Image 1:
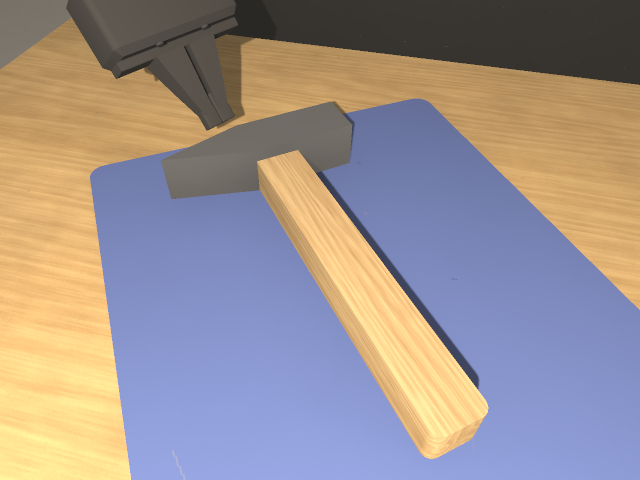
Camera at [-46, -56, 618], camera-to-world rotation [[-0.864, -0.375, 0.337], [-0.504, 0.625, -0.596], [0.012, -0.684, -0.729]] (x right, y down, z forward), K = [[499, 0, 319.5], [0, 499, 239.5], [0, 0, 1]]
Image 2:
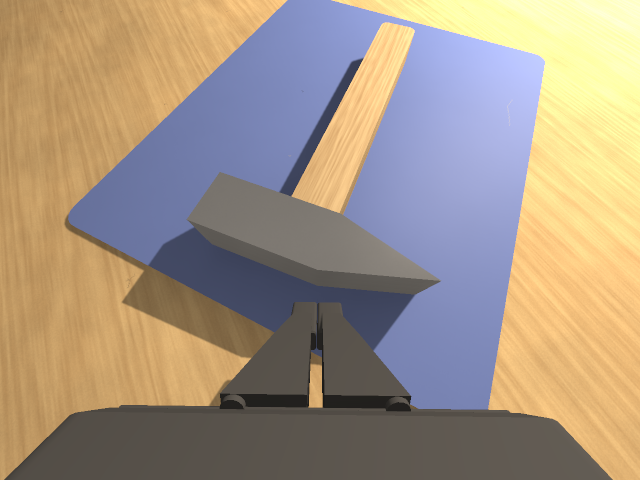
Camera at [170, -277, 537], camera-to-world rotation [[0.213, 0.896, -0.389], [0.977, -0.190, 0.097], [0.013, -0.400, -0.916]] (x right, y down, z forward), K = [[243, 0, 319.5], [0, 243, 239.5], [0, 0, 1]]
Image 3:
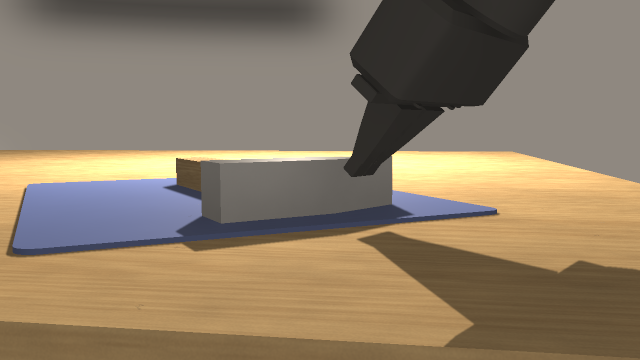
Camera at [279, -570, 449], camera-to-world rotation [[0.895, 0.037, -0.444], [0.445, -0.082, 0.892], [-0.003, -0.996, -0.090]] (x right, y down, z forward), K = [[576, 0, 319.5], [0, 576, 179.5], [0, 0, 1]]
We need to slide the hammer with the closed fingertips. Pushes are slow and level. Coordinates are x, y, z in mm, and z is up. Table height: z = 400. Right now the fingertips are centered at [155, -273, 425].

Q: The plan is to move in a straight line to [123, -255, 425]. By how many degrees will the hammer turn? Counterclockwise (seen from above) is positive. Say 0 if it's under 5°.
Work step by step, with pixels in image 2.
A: The push goes from [317, 310] to [340, 238].
In image 2, it goes mostly up.
The center of mass is at [302, 223]. Projected to the push's height, it's at [301, 215].
The push's line passes right of the center of mass.
Pushing up, right of the center of mass, turns it counterclockwise.
Answer: 19

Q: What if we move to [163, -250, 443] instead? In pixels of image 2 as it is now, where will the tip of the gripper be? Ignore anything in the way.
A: [382, 312]
